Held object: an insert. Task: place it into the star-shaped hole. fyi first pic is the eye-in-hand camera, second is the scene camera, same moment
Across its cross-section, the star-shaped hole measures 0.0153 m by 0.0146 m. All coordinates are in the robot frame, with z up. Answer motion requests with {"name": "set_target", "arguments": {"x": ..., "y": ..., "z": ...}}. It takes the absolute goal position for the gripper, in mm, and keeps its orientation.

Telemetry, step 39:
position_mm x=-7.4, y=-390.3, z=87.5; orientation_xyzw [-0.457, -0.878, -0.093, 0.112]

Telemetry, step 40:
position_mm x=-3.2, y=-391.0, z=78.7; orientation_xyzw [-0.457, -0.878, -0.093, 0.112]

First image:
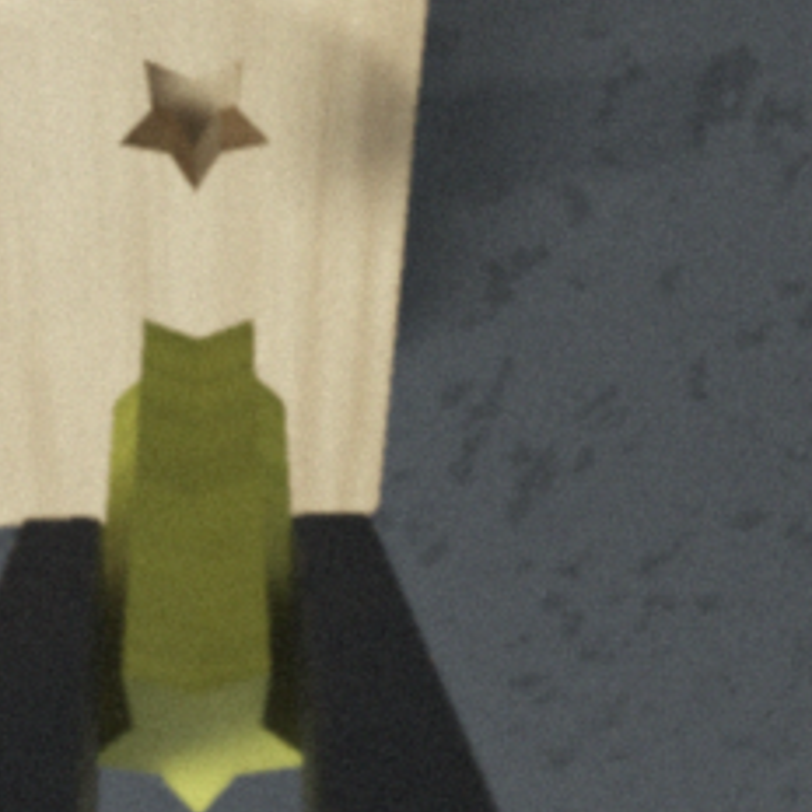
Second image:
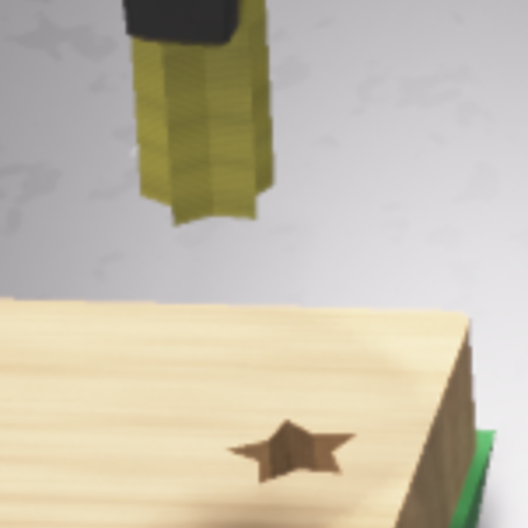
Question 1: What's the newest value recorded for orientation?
[-0.457, -0.878, -0.093, 0.112]
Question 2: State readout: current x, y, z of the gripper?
x=-3.2, y=-391.0, z=78.7
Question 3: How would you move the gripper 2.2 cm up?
{"name": "set_target", "arguments": {"x": -3.2, "y": -391.0, "z": 100.7}}
